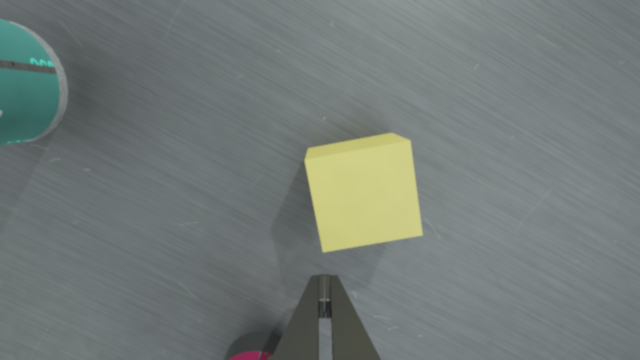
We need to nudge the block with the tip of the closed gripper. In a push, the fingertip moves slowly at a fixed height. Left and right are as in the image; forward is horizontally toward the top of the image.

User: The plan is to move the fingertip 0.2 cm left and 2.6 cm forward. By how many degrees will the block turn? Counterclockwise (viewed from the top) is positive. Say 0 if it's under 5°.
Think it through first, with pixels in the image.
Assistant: The push goes from [324, 282] to [321, 224].
In the image, it goes mostly up.
The center of mass is at [360, 187]. Projected to the push's height, it's at [362, 191].
The push's line passes left of the center of mass.
Pushing up, left of the center of mass, turns it clockwise.
Answer: -17

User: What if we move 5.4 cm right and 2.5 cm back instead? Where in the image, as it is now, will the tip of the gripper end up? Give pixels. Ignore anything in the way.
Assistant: [445, 334]

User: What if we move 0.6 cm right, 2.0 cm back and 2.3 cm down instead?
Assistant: [335, 295]

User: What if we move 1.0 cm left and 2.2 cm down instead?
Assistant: [303, 260]
